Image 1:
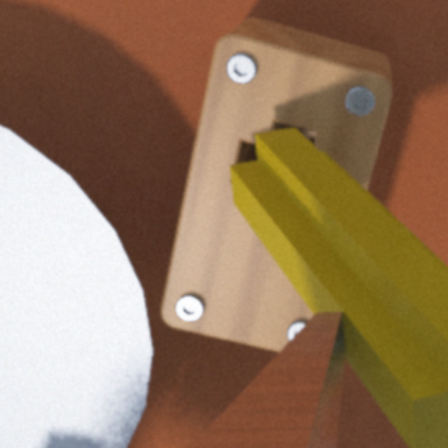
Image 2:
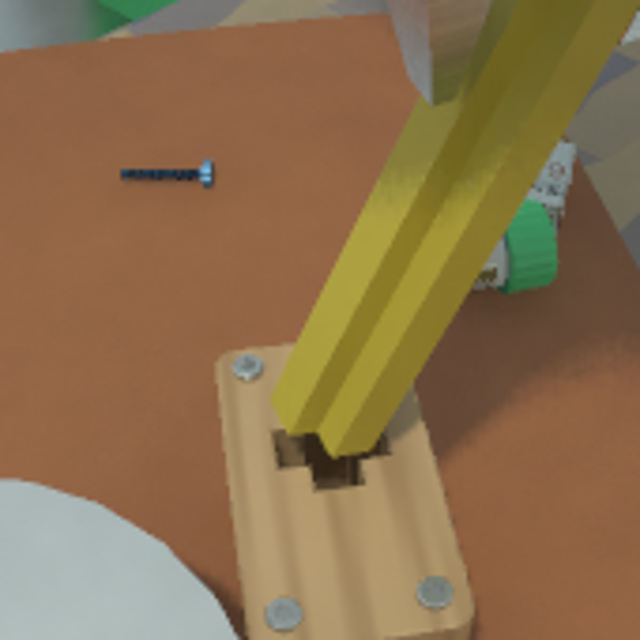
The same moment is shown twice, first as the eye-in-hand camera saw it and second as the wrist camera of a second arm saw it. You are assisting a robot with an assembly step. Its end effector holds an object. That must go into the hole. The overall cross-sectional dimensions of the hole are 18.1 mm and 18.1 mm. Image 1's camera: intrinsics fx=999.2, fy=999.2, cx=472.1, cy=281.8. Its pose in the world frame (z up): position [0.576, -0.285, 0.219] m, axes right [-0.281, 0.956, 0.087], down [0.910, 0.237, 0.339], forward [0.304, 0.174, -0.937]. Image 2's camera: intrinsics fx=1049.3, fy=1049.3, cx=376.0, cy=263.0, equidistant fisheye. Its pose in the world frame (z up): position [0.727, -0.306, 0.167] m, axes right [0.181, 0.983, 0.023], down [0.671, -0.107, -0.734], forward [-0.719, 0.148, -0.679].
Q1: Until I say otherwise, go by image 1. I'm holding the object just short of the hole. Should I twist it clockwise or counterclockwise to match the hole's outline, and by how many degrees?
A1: Clockwise, 18 degrees.
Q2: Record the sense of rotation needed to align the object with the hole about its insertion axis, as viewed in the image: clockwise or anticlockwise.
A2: clockwise
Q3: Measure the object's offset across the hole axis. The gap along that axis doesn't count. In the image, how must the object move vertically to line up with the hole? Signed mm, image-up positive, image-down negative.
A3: -1 mm
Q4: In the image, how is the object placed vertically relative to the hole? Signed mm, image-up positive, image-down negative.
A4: +1 mm
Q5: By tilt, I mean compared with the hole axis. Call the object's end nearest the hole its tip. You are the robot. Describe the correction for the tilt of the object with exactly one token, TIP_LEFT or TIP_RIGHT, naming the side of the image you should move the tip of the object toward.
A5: TIP_RIGHT
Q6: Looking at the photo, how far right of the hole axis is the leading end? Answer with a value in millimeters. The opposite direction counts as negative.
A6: 0
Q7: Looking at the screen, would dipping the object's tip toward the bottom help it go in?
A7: Yes
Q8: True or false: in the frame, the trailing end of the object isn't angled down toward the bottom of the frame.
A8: False
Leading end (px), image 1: (279, 177)
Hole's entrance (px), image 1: (284, 173)
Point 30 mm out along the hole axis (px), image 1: (268, 218)
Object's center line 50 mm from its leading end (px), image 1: (378, 288)
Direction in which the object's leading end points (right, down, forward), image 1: [-0.43, -0.40, 0.81]
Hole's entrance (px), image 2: (331, 441)
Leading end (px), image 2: (326, 410)
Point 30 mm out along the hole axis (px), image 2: (329, 309)
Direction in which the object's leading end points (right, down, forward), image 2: [-0.38, 0.72, 0.57]
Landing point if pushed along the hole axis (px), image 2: (326, 437)
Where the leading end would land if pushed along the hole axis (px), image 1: (282, 168)
